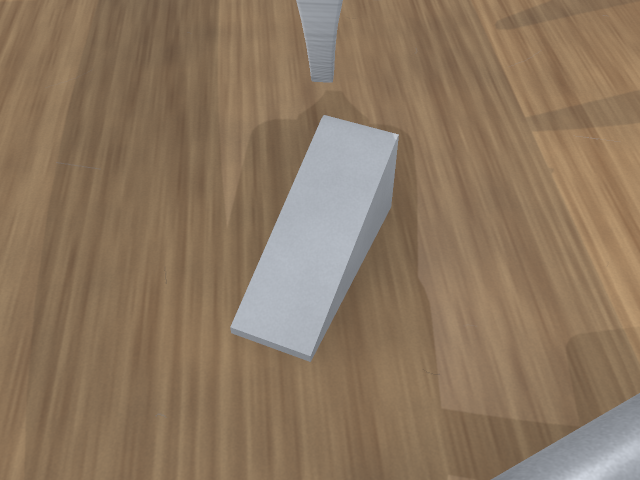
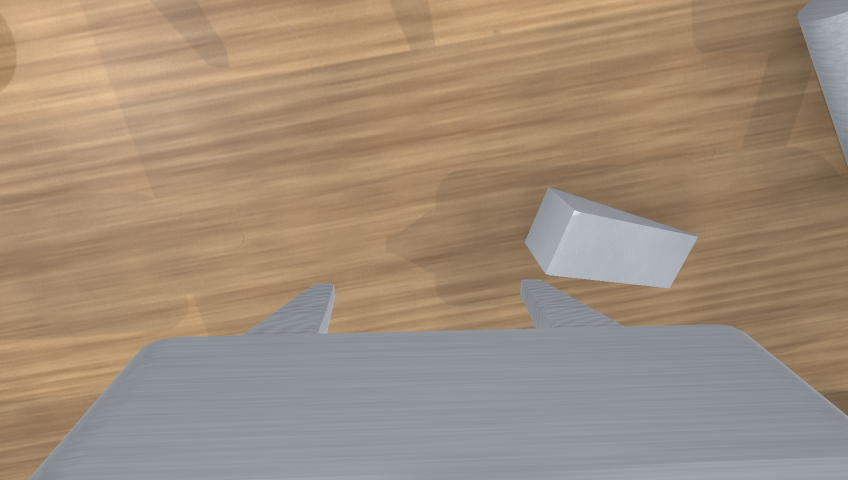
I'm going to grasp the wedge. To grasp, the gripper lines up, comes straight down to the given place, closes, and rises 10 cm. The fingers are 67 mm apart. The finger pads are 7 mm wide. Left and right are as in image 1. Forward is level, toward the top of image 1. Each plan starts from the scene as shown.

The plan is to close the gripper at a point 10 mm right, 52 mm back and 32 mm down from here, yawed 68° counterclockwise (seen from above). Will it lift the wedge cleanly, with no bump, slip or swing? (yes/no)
yes

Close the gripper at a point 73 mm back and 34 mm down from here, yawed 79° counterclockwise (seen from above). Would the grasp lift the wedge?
Yes.

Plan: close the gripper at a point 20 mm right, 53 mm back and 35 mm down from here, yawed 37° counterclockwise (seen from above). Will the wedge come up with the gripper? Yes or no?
No
